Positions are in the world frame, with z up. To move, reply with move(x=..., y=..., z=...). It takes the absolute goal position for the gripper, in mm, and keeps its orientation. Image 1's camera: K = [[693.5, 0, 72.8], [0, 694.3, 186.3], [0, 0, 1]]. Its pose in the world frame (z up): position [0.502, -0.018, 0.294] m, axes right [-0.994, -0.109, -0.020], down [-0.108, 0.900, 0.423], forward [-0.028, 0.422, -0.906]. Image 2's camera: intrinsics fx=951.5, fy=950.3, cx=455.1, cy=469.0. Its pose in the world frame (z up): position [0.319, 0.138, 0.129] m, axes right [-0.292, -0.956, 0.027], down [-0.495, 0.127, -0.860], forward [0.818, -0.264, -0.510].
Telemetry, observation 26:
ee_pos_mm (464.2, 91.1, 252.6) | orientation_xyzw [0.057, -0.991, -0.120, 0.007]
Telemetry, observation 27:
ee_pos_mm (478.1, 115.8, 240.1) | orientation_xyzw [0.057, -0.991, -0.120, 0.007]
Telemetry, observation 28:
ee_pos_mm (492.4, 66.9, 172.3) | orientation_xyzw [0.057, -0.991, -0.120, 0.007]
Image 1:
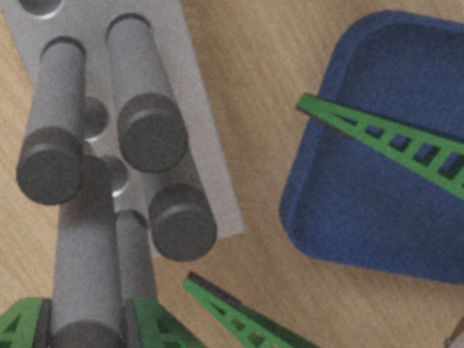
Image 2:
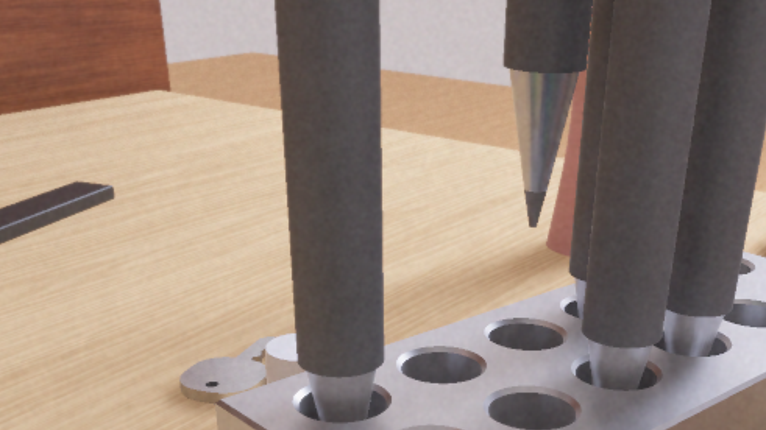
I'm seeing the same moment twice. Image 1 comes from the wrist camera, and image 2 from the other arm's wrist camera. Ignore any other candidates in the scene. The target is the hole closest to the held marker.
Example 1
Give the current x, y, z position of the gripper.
(492.4, 66.9, 172.3)
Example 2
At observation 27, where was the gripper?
(478.1, 115.8, 240.1)
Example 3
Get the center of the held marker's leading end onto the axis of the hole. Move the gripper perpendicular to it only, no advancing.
move(x=492.3, y=66.8, z=172.3)
